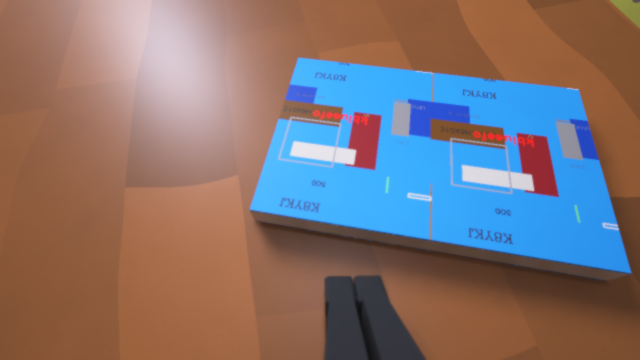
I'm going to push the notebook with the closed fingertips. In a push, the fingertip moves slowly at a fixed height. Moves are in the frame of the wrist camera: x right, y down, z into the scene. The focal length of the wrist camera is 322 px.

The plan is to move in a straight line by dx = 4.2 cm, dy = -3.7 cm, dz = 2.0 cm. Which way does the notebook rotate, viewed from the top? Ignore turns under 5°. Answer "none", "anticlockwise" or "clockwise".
anticlockwise
